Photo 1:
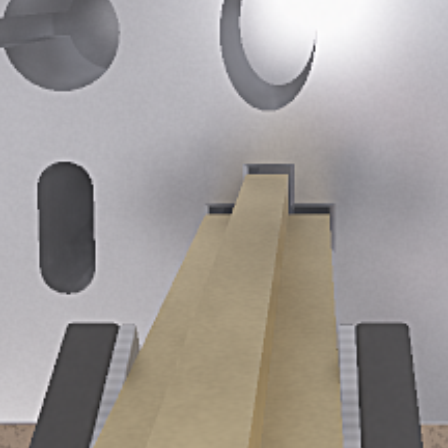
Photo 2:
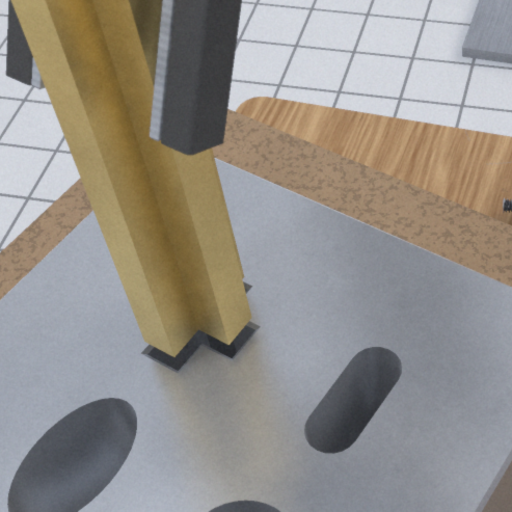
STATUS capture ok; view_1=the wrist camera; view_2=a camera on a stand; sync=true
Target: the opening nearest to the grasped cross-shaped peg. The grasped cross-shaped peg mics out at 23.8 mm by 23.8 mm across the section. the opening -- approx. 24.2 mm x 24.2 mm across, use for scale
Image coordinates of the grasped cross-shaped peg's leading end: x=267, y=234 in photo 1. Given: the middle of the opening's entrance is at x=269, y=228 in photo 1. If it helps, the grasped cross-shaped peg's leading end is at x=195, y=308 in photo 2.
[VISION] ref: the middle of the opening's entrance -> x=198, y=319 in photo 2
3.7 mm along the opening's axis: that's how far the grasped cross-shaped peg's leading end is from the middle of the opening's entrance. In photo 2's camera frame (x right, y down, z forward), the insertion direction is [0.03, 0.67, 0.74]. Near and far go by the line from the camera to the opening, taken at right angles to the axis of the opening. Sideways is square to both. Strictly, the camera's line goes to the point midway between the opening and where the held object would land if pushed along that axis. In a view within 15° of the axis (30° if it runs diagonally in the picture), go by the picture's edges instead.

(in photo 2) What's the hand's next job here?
It's lined up and straight, so guide it straight in.
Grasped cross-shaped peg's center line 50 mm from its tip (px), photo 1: x=246, y=341
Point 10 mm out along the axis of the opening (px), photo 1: x=266, y=243
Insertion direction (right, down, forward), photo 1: [0.00, -0.10, 0.99]
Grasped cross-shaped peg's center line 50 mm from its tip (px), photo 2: x=142, y=140
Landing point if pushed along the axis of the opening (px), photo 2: x=198, y=318
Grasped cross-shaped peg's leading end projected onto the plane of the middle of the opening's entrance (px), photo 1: x=268, y=229
